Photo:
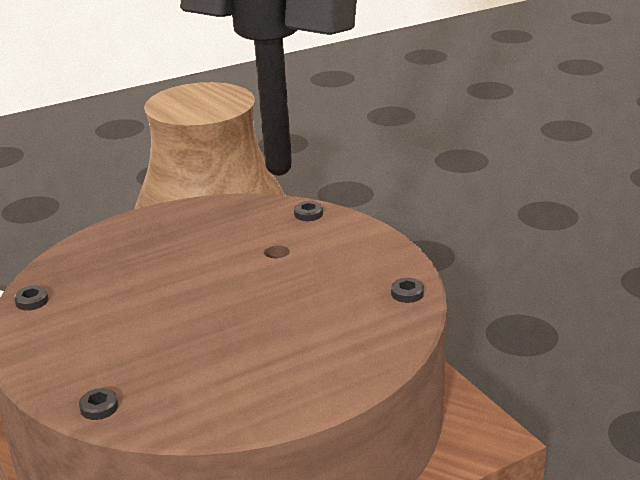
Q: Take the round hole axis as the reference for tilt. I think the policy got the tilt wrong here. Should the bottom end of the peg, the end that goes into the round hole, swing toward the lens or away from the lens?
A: toward

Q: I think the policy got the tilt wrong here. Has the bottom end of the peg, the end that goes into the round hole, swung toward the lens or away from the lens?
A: away

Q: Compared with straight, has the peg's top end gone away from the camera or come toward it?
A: Toward

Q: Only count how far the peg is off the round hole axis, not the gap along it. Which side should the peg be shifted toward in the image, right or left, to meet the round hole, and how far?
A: Left, 1.5 mm

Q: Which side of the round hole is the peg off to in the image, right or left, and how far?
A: Right, 1.5 mm

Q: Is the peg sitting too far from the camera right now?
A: No

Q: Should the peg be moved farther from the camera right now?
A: Yes
